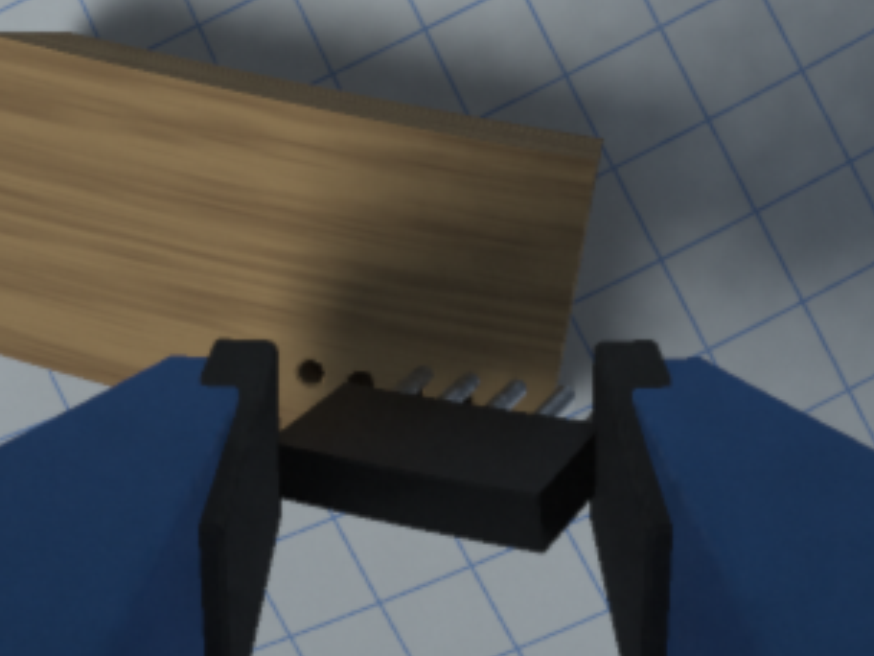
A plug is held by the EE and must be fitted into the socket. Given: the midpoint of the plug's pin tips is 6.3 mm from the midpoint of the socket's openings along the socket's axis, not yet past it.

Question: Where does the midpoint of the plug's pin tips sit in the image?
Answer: [517, 387]
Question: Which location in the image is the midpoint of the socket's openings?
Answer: [359, 383]
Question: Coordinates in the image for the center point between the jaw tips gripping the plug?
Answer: [435, 434]
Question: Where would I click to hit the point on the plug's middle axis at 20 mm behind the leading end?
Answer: [414, 484]
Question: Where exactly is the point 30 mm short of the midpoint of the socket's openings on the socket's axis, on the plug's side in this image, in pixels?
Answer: [298, 459]
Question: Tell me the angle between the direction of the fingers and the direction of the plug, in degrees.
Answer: 30°
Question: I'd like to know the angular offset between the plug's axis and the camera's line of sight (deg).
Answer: 38°
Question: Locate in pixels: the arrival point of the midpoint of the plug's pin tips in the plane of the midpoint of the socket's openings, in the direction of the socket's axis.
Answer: [522, 373]
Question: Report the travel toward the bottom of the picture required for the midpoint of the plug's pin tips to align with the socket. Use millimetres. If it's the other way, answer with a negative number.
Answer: 1.5
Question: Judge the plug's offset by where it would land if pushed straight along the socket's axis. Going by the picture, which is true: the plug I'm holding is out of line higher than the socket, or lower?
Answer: higher
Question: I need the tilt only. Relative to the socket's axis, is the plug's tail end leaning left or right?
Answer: Left
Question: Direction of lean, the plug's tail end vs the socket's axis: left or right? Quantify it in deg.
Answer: Left, 22°
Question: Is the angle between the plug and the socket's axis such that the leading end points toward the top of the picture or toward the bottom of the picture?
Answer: Up
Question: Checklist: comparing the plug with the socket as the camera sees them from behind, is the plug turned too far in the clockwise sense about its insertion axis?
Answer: No
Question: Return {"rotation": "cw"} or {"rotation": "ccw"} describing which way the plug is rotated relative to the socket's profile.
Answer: {"rotation": "ccw"}
